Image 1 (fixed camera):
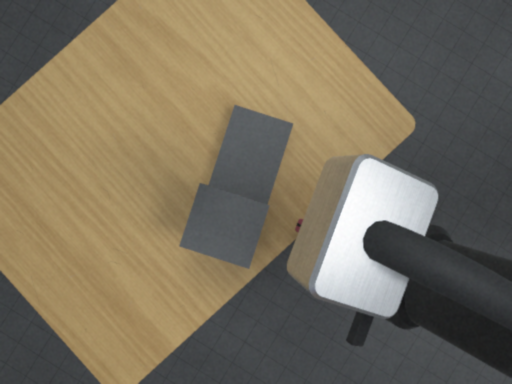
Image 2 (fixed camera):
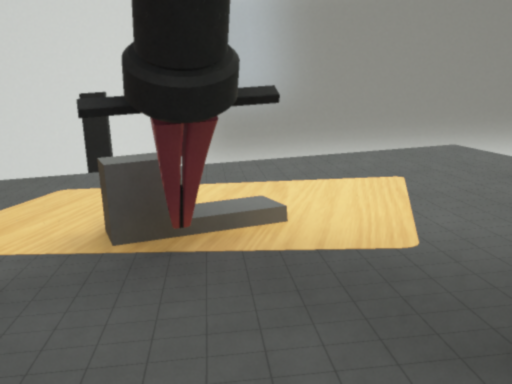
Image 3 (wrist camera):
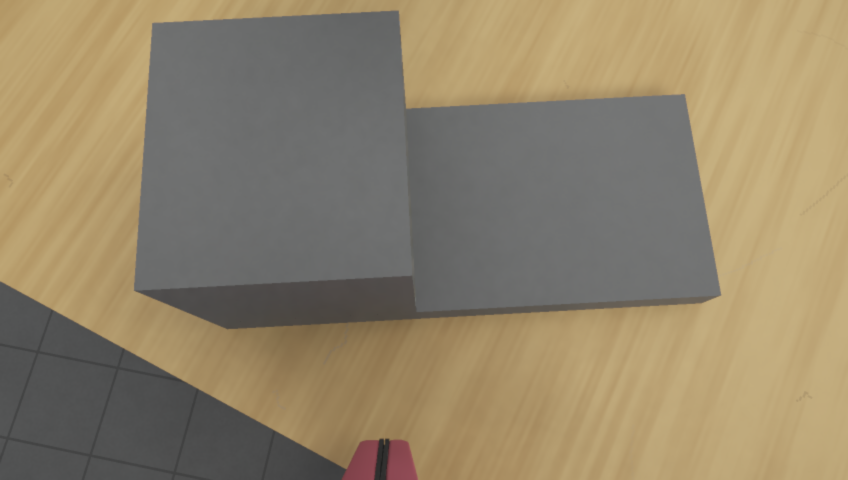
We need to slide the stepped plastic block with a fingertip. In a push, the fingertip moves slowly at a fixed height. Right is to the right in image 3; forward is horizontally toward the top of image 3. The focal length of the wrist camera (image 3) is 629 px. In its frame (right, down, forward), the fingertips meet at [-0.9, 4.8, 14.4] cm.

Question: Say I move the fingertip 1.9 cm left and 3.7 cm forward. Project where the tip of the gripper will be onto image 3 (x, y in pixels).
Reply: [311, 289]

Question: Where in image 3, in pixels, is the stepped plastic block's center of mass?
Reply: [369, 194]

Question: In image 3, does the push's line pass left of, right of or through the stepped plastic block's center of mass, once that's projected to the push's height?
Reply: Left of it

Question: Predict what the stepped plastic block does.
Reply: It slides, and turns clockwise by about 5° (seen from above).
